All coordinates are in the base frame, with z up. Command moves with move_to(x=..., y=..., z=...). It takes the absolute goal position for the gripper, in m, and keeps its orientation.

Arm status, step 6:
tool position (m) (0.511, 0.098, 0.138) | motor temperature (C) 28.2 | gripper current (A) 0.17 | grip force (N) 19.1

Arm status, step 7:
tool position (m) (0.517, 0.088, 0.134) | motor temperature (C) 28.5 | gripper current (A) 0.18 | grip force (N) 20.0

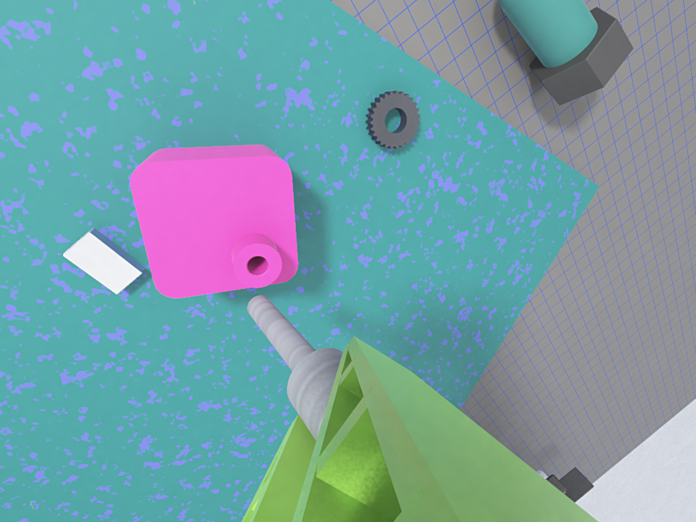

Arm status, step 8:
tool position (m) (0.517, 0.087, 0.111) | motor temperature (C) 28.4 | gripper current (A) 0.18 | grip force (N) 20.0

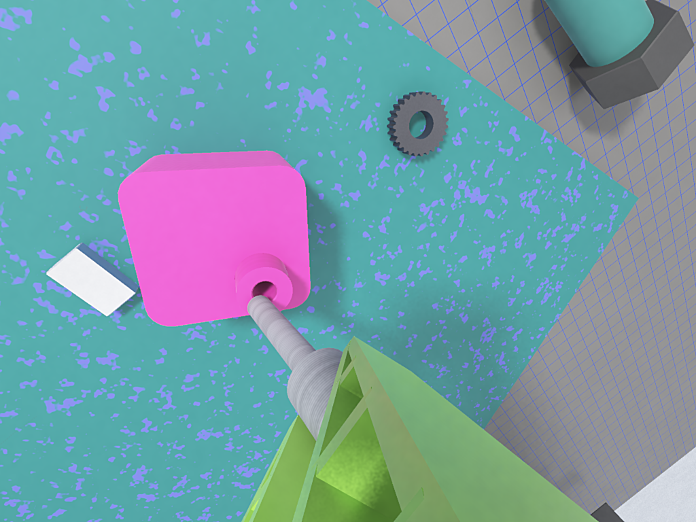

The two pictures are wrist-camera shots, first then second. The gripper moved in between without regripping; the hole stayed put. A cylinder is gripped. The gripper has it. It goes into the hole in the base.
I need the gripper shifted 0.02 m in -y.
move_to(x=0.517, y=0.067, z=0.111)

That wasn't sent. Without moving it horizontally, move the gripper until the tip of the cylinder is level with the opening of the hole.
move_to(x=0.517, y=0.087, z=0.110)

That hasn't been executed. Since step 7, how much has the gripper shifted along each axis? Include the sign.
(0.000, -0.001, -0.023)

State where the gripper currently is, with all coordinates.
(0.517, 0.087, 0.111)
